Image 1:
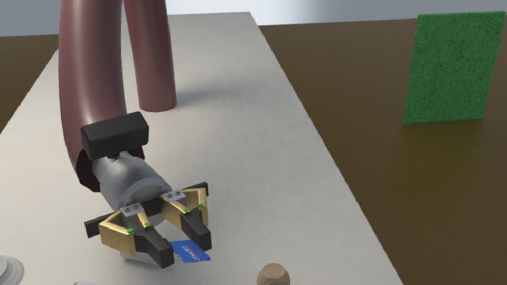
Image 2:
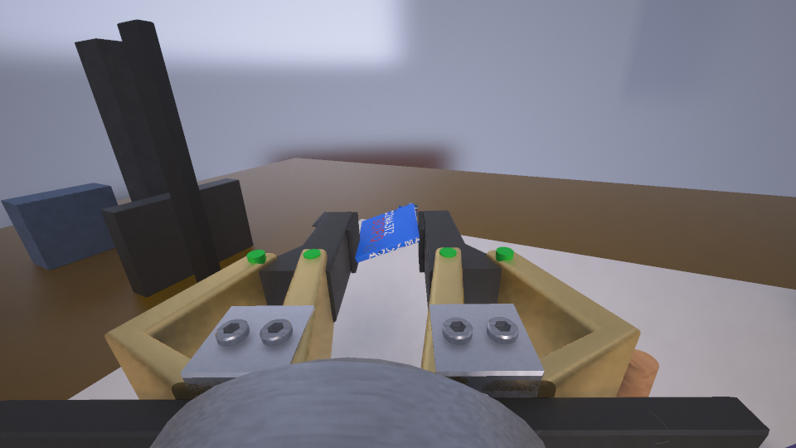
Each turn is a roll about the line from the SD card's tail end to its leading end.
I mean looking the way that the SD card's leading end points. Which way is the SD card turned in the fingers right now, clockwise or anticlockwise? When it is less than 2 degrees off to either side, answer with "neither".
anticlockwise
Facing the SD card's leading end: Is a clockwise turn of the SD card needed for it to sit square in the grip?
no
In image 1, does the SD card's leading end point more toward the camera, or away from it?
toward
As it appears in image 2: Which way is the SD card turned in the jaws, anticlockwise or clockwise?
anticlockwise
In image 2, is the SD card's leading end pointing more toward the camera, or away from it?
away
